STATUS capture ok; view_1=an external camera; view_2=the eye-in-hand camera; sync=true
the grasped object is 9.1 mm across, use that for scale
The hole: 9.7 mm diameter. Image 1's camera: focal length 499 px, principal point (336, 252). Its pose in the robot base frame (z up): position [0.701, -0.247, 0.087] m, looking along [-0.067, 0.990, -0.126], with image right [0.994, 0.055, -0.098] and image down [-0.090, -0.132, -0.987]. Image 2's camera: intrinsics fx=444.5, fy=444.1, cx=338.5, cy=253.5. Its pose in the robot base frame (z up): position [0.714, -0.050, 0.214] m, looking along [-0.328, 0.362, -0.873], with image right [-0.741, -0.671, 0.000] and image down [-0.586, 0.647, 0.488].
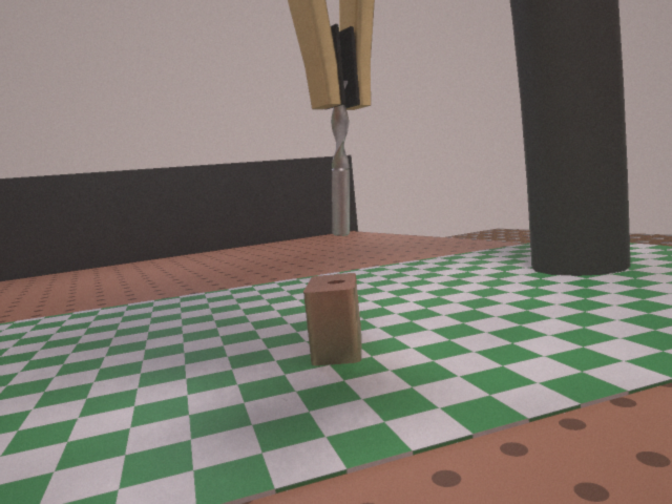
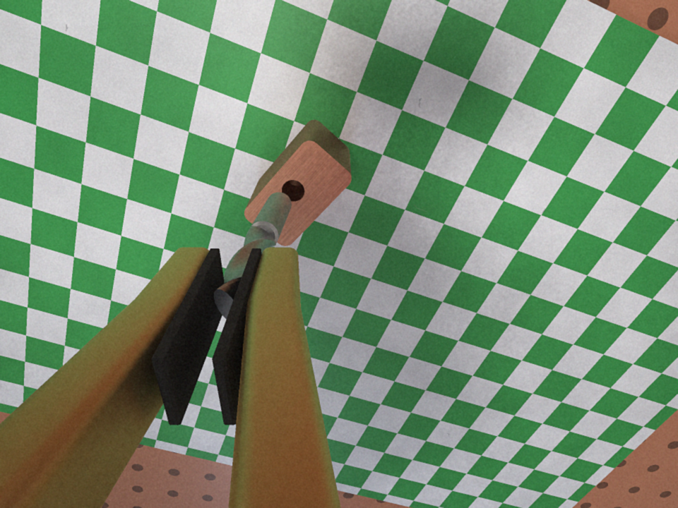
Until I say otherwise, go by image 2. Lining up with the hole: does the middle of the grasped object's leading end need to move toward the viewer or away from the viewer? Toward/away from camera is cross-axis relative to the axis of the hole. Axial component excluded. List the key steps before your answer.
Image 2: leading end at (279, 203), hole at (293, 190)
Image 1: leading end at (341, 234), hole at (336, 281)
Let g be the gap along the axis, d the offset away from image 2's camera, and s the offset to the right in image 2
s ≈ -3.8 mm
In image 2 it looks 5.7 mm out along the axis: 0.37 g + 0.93 d + 0.02 s = 5.7
In image 1 it looks 24.1 mm out along the axis: 0.98 g + 0.17 d - 0.07 s = 24.1
Solving: g = 25.0 mm, d = -3.7 mm
So: away
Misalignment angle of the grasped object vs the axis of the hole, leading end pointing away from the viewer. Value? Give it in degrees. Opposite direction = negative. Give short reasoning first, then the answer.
If it were straight, the grasped object would be seen about 24° from end-on
It's seen about 19° from end-on
Its back end leans 24 - 19 = 5° toward the viewer, so its leading end points away from the viewer
So: 5
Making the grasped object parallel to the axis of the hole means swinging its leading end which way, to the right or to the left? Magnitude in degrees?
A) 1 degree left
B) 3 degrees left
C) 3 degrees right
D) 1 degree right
B
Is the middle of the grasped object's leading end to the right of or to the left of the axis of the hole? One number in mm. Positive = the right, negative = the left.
-3.8
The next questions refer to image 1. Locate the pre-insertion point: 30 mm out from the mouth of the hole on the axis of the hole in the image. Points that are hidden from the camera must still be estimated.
(330, 225)
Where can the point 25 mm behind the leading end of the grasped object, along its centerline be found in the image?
(340, 186)
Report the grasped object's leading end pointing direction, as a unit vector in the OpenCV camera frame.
[0.01, 0.98, 0.20]
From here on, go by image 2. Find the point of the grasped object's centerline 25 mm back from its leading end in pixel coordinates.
(268, 226)
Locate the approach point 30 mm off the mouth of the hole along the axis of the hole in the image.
(285, 220)
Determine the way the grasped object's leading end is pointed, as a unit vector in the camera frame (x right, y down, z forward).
[0.02, -0.39, 0.92]
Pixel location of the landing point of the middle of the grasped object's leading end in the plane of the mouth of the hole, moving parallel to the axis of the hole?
(286, 180)
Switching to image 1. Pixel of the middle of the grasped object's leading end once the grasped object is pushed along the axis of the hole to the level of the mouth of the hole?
(345, 281)
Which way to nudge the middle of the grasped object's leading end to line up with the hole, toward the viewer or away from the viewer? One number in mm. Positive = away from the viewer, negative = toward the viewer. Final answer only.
2.1
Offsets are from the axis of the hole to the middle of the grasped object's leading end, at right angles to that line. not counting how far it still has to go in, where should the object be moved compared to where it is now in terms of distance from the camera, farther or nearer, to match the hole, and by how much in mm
farther, 2.1 mm
